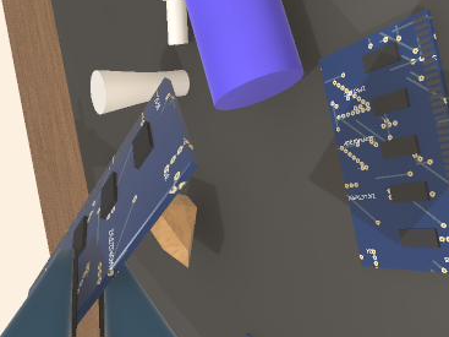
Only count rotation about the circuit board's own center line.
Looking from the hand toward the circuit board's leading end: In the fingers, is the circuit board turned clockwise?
Yes

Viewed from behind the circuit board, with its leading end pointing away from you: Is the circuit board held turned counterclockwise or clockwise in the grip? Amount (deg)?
28 degrees clockwise

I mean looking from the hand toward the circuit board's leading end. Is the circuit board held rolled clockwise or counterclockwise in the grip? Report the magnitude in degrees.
28 degrees clockwise

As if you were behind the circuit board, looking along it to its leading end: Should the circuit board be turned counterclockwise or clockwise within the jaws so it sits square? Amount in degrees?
28 degrees counterclockwise
